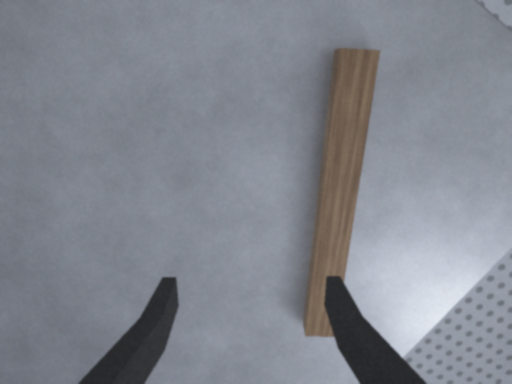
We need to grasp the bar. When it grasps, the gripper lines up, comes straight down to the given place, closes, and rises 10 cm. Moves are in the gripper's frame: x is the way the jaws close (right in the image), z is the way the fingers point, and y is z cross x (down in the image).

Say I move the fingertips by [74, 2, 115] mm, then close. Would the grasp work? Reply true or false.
true

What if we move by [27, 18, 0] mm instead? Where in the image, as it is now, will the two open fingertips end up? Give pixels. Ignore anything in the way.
[237, 323] and [378, 321]

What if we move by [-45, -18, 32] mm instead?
[101, 226] and [229, 226]

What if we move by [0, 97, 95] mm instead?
[210, 323] and [292, 322]

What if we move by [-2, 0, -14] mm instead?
[167, 312] and [328, 311]

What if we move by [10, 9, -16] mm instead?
[196, 333] and [356, 331]

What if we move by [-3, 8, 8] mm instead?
[176, 294] and [314, 293]

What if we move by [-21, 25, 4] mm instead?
[140, 329] and [277, 328]

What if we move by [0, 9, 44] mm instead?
[194, 259] and [308, 258]
